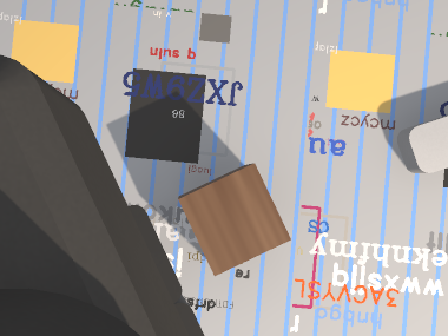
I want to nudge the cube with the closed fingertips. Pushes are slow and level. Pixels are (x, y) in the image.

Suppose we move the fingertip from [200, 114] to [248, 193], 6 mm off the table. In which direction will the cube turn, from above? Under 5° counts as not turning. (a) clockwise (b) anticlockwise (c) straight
a
